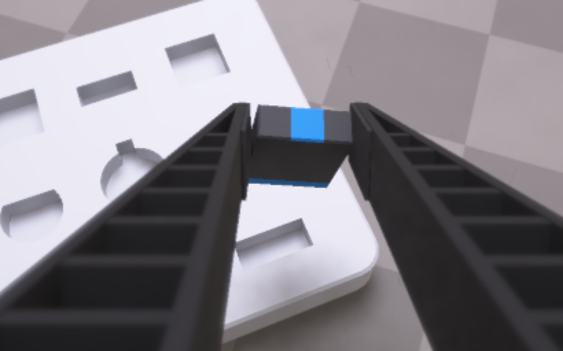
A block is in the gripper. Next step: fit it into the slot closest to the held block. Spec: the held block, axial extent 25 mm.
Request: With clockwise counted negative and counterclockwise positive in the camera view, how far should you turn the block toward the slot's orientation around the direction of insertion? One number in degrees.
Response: +22°
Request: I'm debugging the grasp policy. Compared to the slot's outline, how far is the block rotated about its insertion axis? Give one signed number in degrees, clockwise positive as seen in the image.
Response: 22°
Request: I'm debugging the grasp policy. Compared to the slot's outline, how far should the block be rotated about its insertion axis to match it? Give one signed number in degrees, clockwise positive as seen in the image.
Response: -22°
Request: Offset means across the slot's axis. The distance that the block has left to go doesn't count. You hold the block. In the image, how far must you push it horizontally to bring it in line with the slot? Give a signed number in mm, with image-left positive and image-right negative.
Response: +3.1 mm
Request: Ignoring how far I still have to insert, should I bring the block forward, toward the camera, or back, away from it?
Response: I should bring it forward.
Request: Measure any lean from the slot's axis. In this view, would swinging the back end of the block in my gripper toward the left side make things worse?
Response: No
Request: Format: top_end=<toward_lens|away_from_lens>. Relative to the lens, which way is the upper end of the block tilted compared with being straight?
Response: top_end=toward_lens
